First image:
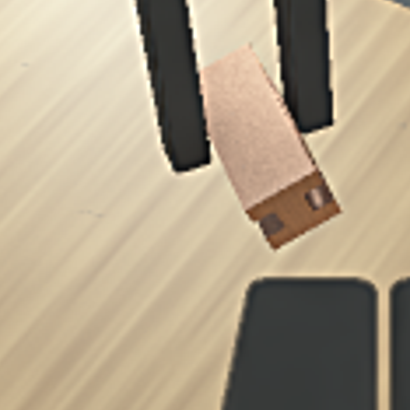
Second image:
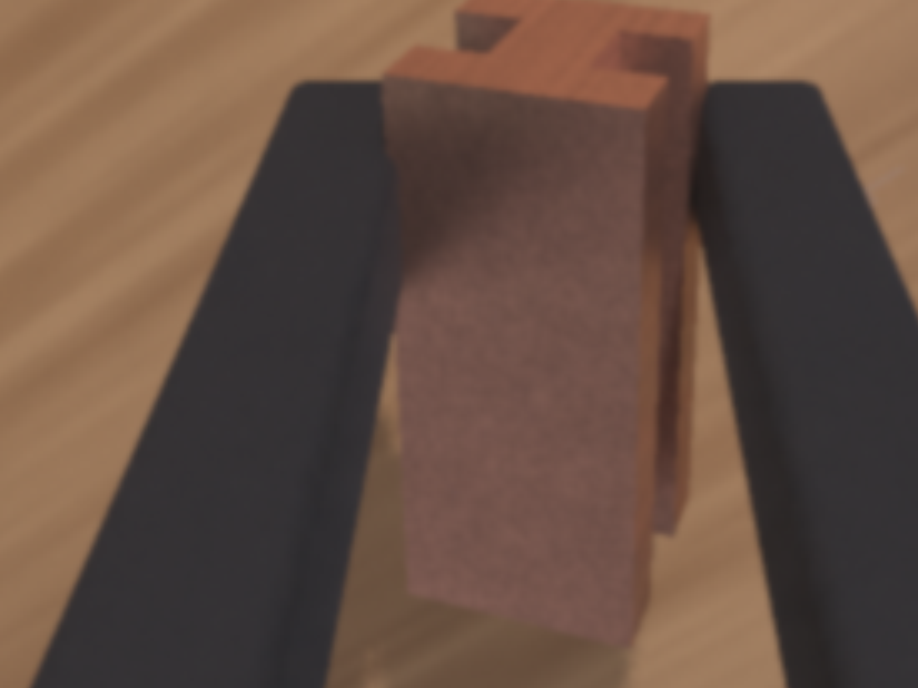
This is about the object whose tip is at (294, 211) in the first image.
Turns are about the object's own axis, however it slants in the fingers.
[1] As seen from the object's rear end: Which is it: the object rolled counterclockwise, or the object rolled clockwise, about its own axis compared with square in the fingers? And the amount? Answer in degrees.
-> clockwise, 18.6°
